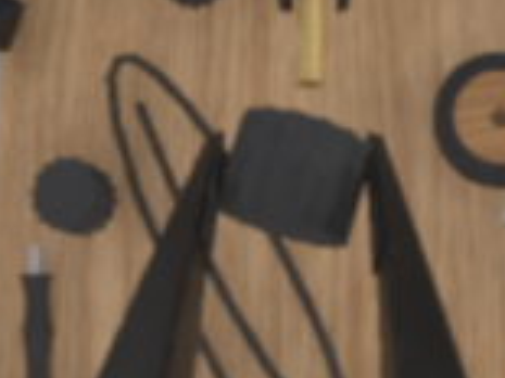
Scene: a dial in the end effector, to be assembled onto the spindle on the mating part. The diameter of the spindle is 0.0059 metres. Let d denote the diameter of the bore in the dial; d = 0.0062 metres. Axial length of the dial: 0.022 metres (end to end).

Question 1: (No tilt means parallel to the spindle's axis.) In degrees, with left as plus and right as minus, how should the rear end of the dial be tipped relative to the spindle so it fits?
-16°

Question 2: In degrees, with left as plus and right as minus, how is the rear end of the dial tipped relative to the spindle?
+16°

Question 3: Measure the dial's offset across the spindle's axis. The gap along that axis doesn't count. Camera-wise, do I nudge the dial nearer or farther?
nearer
